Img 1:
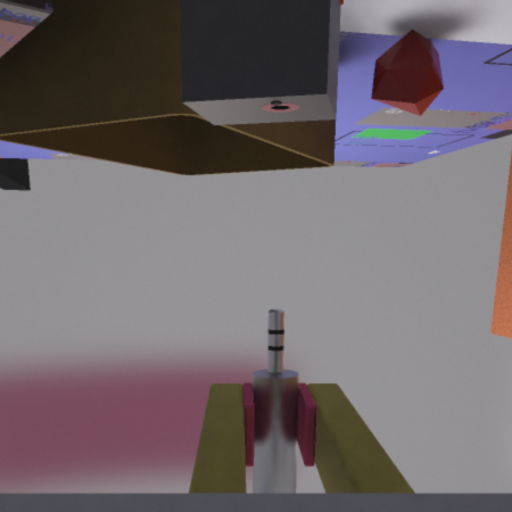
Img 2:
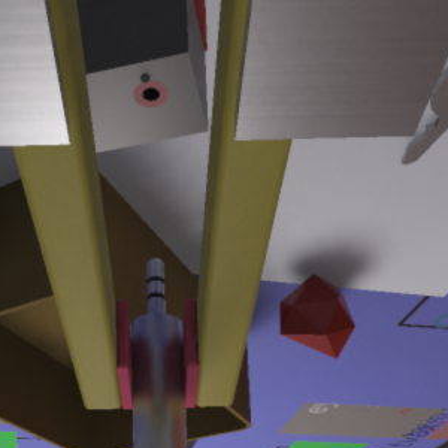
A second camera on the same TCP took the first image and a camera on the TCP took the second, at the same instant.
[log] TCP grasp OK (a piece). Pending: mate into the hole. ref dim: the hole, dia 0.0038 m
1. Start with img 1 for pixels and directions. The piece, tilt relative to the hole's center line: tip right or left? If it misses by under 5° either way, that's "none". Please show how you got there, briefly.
Tip at [276, 309]
30 mm back along its center line: [274, 442]
If it were straight, that would be at [274, 442]
The difference has a component of 0.5 px right
At about 4.4 px/mm, that's 0.5 / 4.4 = 0.1 mm
Its back end leans asin(0.1 / 30) = 0° that way
=> none
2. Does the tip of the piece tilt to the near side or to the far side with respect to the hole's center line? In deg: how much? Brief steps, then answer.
If it were straight, the piece would be seen about 96° from end-on
It's seen about 96° from end-on
Its back end leans 96 - 96 = 0°
=> 0°
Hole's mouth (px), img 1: [280, 107]
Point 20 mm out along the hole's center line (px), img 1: [278, 215]
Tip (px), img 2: [154, 261]
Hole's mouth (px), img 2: [151, 94]
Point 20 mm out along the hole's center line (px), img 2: [153, 177]
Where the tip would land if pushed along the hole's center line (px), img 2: [150, 94]
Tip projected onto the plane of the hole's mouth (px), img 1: [279, 107]
